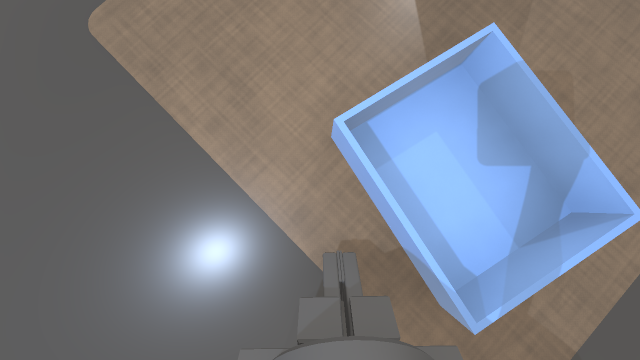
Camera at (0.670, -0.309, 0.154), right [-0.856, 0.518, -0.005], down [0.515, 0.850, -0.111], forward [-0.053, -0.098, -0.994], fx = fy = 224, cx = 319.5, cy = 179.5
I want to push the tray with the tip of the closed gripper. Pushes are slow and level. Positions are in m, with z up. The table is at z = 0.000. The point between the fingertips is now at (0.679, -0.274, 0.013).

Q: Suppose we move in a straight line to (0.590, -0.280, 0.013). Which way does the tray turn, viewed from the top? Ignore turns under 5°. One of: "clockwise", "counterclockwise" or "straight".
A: straight

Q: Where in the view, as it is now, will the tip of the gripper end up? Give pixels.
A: (453, 178)

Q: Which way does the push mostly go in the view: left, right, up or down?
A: right

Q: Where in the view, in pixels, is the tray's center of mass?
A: (460, 172)

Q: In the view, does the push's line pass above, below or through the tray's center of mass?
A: Through it
